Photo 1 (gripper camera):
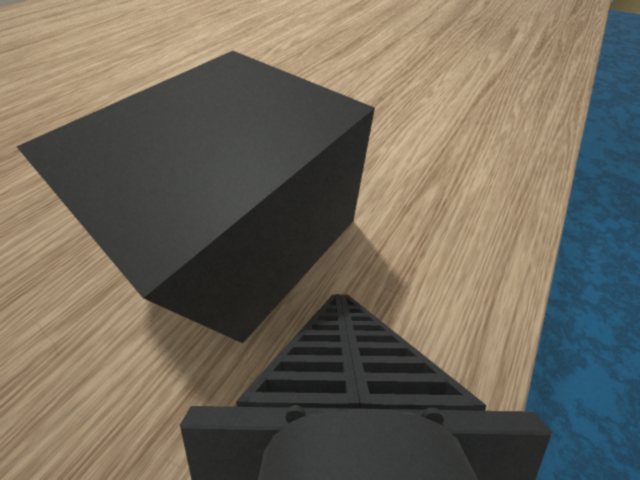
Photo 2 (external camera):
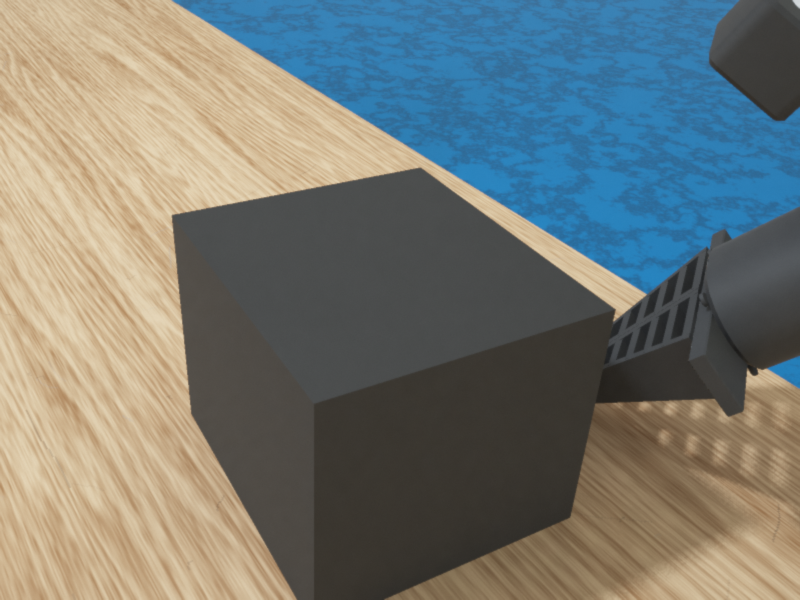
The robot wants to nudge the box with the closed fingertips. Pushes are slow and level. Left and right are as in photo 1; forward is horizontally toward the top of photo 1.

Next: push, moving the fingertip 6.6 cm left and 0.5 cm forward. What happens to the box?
It slides, and turns clockwise by about 20° (seen from above).

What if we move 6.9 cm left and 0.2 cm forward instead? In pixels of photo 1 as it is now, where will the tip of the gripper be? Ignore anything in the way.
(230, 296)

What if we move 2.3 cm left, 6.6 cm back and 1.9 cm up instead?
(293, 445)

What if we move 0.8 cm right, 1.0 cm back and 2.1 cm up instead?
(358, 305)
